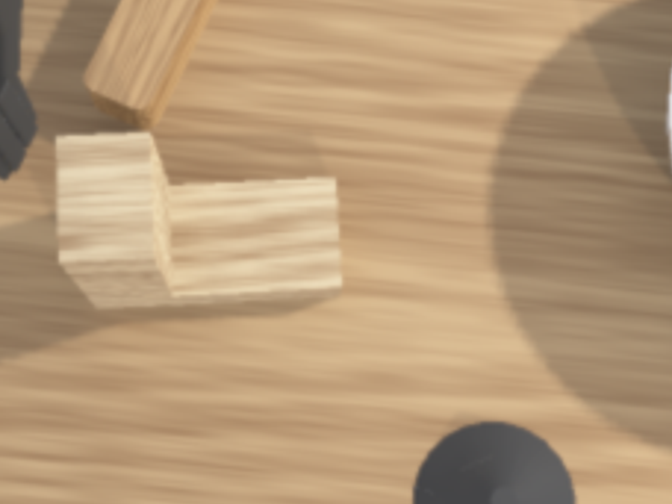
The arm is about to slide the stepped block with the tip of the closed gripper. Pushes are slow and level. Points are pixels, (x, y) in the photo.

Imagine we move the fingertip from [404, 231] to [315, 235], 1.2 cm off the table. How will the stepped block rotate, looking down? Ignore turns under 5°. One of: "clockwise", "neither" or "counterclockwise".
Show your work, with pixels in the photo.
In the photo, it goes mostly left.
The center of mass is at [164, 231]. Projected to the push's height, it's at [169, 243].
The push's line passes through the center of mass.
Pushing left, through the center of mass, slides it with almost no turn.
Answer: neither
